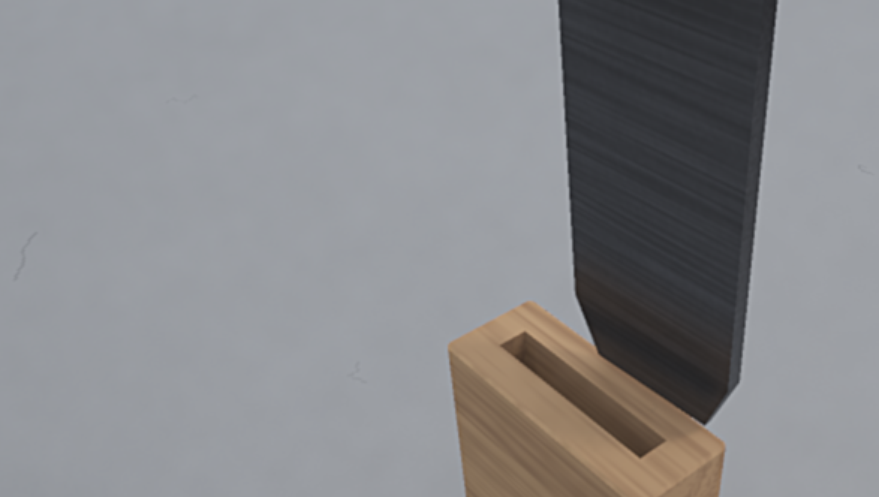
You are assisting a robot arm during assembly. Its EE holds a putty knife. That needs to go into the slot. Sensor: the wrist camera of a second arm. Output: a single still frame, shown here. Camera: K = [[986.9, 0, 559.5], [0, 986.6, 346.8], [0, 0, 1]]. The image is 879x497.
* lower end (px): x=652, y=386
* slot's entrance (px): x=578, y=390
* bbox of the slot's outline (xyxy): [499, 330, 666, 458]
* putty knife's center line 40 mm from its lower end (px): x=656, y=67
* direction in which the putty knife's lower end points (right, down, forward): [0.05, 0.73, 0.68]
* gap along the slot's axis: 1.1 mm
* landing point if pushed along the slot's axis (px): x=651, y=393

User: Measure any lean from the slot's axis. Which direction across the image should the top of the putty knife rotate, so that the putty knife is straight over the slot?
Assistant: Right

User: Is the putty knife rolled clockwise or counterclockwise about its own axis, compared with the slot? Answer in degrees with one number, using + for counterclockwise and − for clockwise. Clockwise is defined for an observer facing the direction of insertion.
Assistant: 3

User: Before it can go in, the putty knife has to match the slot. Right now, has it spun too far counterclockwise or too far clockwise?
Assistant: counterclockwise

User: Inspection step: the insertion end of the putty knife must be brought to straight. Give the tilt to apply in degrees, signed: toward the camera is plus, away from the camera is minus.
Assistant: 2°
